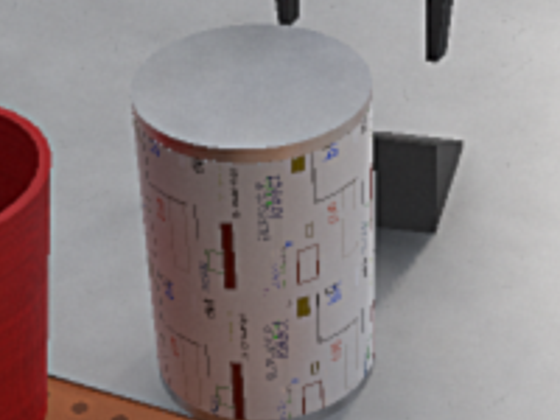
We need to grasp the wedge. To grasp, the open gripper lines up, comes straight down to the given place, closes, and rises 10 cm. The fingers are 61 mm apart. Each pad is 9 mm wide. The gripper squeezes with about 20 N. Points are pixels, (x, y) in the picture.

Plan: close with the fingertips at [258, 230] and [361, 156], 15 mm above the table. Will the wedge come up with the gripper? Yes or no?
No
